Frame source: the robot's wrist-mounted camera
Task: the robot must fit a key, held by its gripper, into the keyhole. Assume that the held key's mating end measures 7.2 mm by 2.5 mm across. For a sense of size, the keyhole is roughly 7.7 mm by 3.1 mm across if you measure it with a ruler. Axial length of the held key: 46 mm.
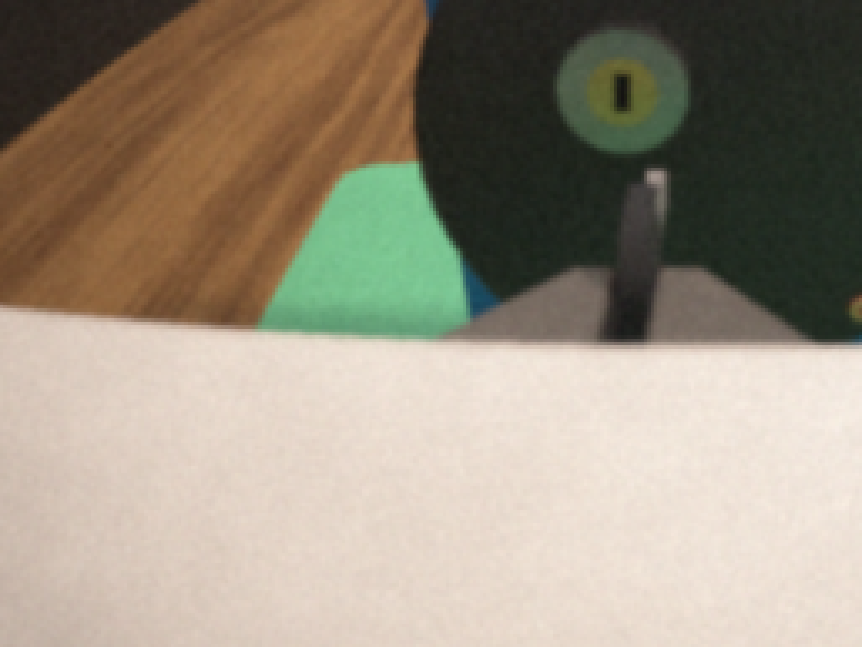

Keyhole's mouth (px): [622, 93]
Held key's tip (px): [658, 177]
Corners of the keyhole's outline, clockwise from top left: [612, 73], [629, 73], [631, 112], [614, 112]
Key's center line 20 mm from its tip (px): [649, 234]
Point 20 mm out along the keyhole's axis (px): [610, 138]
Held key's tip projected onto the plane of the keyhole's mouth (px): [665, 127]
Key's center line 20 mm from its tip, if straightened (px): [650, 239]
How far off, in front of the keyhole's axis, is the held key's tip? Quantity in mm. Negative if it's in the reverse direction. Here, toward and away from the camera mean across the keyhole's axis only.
-5.1
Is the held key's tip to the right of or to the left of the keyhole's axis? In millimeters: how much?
8.9 mm right
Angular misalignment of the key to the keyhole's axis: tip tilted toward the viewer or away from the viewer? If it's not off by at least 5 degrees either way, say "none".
none
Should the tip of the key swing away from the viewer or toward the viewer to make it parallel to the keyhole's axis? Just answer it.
Toward
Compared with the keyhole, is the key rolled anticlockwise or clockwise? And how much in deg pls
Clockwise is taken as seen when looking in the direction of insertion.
0 degrees
